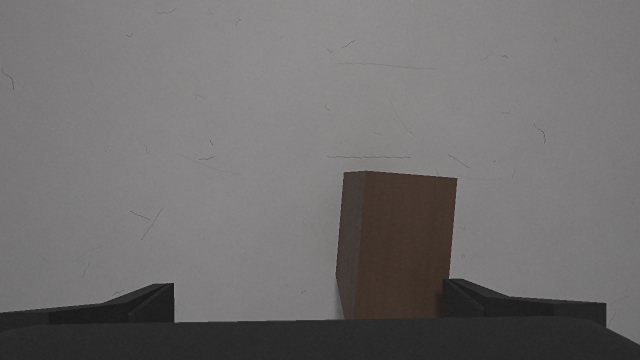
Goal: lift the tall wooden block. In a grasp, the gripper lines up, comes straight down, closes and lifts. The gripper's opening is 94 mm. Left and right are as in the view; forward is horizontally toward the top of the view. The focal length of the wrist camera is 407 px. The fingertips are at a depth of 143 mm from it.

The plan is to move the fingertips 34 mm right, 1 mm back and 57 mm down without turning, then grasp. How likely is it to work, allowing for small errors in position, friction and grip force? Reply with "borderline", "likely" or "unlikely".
likely

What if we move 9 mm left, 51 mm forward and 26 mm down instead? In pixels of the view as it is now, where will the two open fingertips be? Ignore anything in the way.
[173, 162] and [400, 160]

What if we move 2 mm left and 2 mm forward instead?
[170, 301] and [438, 296]
